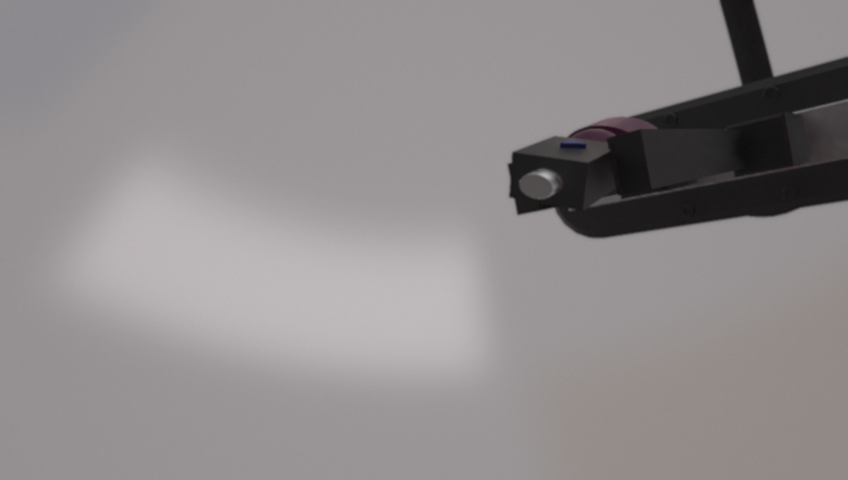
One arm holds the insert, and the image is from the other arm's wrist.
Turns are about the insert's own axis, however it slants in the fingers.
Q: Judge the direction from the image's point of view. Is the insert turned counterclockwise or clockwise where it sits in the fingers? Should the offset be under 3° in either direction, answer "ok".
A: Clockwise
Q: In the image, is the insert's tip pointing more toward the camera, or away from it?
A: Toward
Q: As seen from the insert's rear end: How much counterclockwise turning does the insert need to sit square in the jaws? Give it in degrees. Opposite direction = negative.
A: -21.2
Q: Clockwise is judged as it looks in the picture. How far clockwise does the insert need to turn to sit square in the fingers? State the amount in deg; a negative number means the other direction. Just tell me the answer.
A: -21.2
